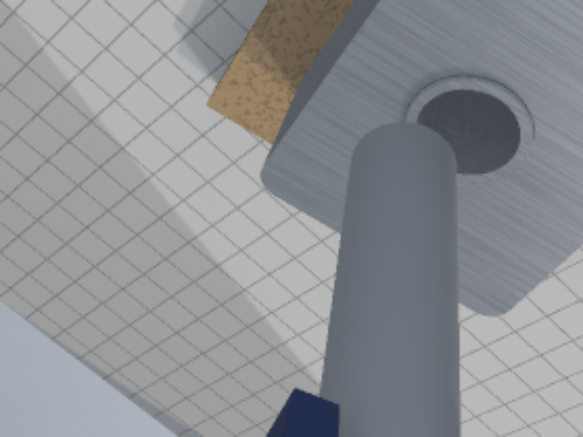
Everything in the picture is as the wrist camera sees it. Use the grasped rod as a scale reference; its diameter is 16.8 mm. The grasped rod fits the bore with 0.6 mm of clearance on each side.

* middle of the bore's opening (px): (467, 133)
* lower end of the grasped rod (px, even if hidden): (403, 163)
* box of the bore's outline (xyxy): [415, 89, 520, 174]
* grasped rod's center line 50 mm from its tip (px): (389, 394)
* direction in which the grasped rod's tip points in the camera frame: [0.10, -0.57, 0.82]
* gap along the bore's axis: 16 mm
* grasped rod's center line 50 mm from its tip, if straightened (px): (336, 407)
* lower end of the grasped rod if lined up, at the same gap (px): (455, 189)
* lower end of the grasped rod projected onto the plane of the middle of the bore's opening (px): (418, 108)
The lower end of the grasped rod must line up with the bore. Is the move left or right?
right
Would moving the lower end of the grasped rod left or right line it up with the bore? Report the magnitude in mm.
right, 9 mm
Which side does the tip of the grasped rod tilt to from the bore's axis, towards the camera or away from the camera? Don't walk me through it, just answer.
away
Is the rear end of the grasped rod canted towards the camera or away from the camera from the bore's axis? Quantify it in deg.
towards, 5 degrees
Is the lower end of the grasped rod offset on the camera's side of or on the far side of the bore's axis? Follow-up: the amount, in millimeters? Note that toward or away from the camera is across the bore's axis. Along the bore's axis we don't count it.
camera's side, 3 mm
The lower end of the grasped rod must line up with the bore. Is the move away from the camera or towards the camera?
away
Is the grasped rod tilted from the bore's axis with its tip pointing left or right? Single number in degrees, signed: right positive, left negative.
-7
